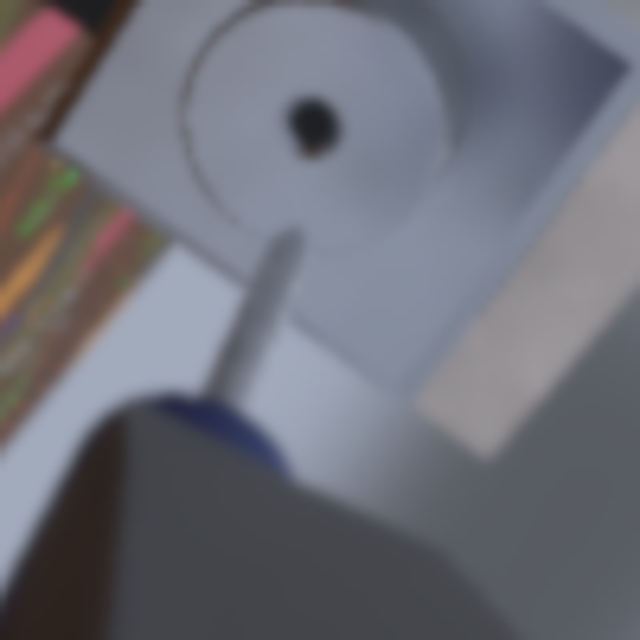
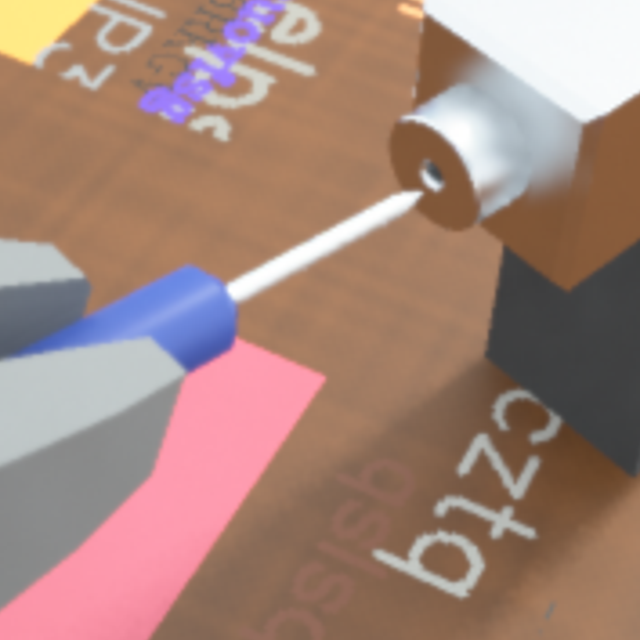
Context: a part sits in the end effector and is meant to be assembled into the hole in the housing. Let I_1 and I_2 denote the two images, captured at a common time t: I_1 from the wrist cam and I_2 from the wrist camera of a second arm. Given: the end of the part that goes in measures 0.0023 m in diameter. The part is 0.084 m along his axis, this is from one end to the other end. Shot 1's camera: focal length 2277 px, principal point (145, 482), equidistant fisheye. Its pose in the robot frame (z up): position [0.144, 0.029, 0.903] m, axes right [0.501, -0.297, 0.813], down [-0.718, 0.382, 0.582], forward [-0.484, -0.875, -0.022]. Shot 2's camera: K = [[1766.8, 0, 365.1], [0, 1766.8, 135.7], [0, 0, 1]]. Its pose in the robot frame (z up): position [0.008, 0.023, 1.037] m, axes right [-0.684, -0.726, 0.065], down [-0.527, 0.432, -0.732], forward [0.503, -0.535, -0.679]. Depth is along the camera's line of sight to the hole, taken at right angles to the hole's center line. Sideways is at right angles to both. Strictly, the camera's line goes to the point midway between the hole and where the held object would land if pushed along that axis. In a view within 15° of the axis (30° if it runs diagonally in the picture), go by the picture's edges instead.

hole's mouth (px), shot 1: (309, 127)
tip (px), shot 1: (298, 228)
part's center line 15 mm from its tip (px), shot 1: (251, 339)
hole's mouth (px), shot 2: (431, 175)
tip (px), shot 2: (420, 193)
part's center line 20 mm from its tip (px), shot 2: (288, 264)
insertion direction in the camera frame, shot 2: [0.73, -0.43, 0.53]
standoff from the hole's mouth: 5 mm
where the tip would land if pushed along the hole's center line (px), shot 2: (453, 172)
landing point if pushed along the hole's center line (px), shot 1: (321, 201)
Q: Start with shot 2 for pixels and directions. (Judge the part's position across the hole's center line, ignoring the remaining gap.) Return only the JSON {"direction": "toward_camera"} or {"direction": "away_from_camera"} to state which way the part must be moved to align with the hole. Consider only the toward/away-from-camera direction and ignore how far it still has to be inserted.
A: {"direction": "away_from_camera"}
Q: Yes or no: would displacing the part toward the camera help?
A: No
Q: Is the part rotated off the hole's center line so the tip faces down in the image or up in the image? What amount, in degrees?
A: 3.1° down
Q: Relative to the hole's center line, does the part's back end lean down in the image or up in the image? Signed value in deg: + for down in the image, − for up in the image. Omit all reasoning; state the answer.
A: -3.1
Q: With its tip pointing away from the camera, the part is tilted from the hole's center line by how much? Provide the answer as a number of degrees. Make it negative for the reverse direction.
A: +5.5
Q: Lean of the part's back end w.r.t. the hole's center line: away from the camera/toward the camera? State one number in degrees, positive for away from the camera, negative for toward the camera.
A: -5.5
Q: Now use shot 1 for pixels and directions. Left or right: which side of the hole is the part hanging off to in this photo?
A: right
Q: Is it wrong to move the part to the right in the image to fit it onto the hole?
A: Yes
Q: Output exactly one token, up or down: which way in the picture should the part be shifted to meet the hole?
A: up
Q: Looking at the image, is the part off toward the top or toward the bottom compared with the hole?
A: It's off toward the bottom of the image.
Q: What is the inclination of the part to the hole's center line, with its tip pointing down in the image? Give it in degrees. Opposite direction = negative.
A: -3.7
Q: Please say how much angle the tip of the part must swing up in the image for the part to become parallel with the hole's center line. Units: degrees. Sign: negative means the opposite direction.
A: -3.7
